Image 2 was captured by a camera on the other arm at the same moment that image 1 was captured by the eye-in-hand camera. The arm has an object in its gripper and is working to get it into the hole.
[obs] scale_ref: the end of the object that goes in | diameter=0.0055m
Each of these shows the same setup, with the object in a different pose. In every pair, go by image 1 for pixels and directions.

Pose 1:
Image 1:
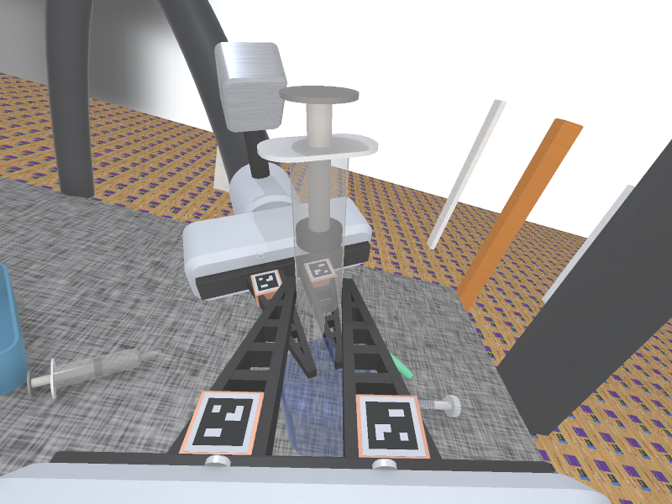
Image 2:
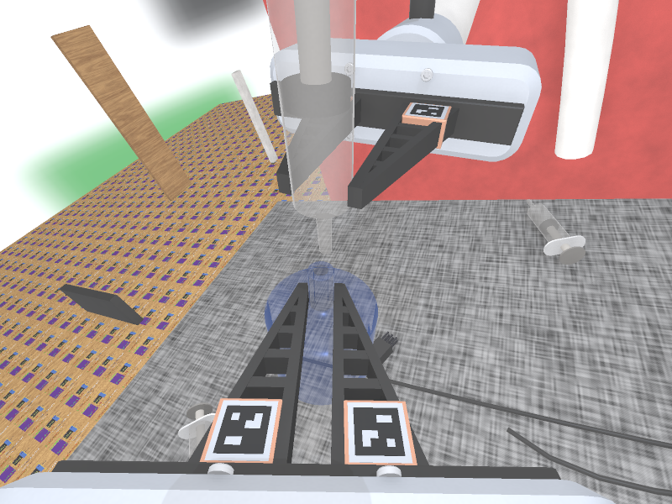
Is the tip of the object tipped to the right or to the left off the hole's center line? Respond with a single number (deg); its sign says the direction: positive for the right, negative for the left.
-2
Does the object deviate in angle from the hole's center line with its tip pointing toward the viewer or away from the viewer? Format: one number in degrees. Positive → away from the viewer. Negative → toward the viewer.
0
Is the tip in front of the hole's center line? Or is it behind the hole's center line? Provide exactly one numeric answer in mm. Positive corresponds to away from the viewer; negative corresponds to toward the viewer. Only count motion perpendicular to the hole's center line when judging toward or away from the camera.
-1
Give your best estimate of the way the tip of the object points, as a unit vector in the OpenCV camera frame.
[-0.03, 0.83, 0.56]
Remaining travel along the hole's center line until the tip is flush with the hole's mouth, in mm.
10 mm

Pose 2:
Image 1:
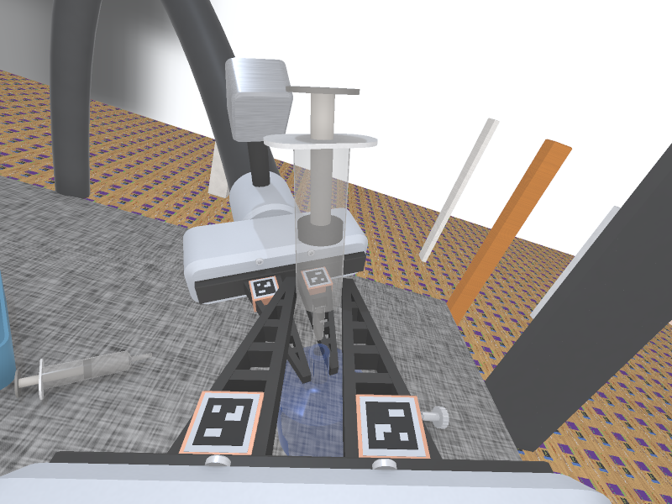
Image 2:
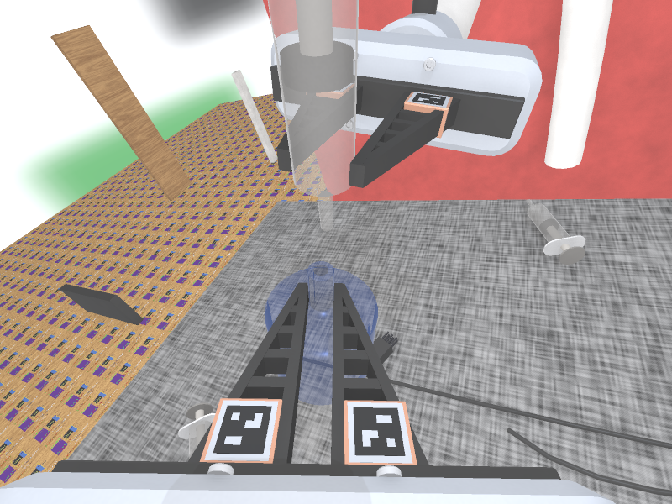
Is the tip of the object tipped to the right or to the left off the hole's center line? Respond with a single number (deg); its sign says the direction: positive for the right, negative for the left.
-1
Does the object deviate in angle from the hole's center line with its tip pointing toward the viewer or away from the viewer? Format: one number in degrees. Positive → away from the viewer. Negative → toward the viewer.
-5
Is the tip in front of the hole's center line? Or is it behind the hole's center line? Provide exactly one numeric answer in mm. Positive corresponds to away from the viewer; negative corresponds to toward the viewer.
-6
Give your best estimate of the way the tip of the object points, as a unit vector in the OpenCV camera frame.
[-0.04, 0.89, 0.46]
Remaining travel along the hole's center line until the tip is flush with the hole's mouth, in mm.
17 mm
